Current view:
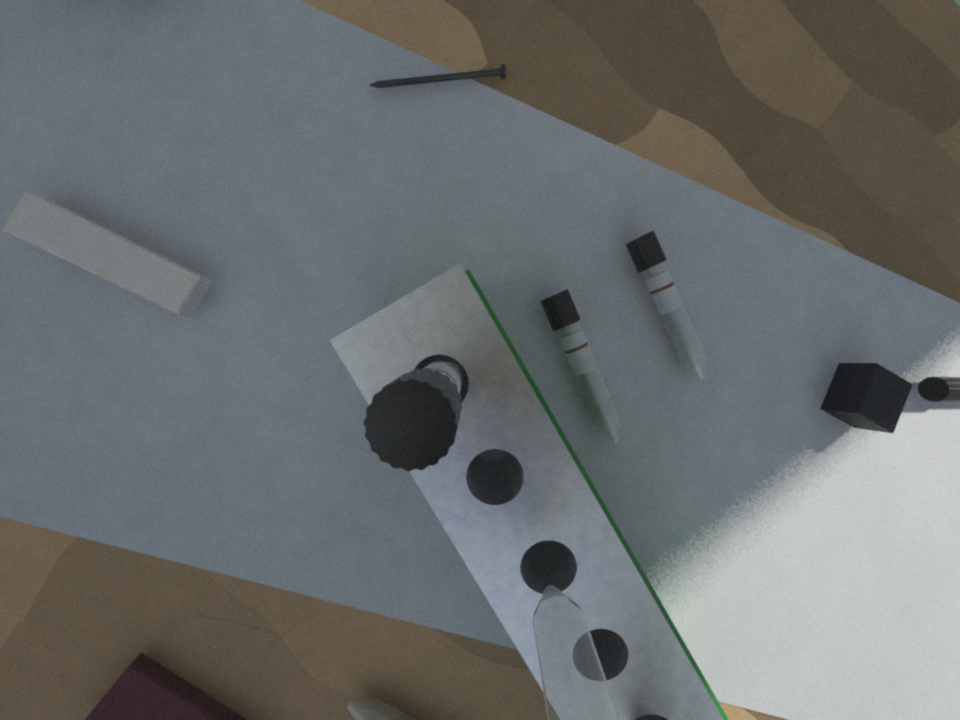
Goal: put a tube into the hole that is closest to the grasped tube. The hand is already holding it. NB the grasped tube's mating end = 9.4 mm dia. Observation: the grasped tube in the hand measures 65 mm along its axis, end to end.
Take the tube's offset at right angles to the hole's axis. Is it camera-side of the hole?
Yes.
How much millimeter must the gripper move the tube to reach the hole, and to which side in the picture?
0.8 mm to the right
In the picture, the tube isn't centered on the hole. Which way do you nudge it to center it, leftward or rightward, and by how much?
Rightward, 0.8 mm
